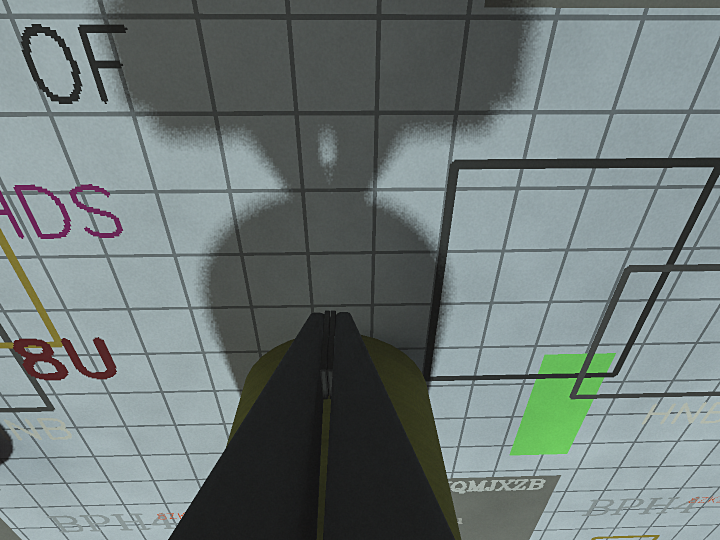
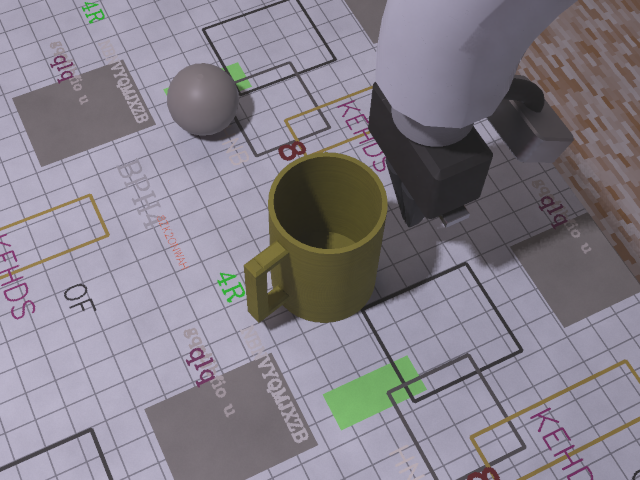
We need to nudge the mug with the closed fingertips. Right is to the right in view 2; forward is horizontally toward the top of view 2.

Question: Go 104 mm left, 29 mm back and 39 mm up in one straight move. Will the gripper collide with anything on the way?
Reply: Yes.
